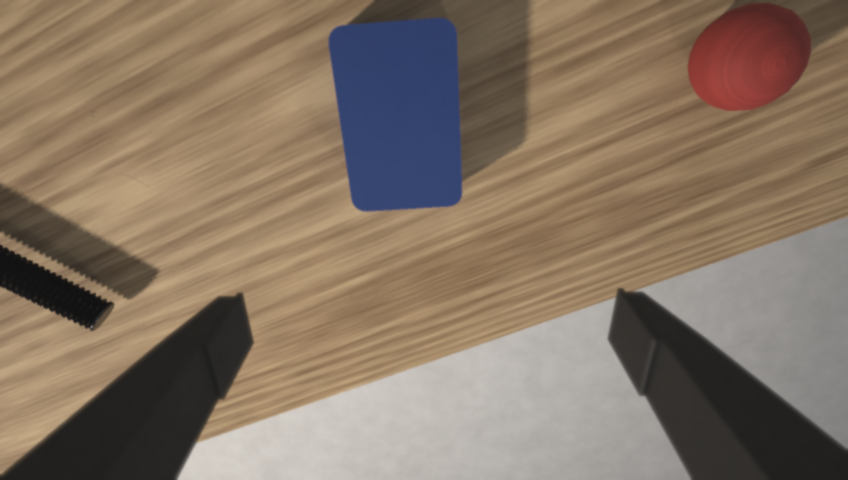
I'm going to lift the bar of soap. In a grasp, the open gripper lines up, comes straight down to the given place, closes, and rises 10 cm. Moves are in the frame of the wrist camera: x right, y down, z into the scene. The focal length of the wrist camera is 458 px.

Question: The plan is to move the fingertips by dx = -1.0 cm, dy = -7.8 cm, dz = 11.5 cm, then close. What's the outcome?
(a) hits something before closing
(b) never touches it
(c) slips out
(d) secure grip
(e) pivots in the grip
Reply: d

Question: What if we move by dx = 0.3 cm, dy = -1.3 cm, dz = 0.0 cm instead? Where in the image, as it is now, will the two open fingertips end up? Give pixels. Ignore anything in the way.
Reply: (259, 263) and (622, 258)

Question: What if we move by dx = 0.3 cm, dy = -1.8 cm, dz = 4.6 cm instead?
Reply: (310, 242) and (566, 238)

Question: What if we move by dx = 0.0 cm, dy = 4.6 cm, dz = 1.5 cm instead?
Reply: (269, 478) and (589, 476)

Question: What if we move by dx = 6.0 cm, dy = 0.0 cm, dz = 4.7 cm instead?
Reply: (478, 294) and (733, 291)
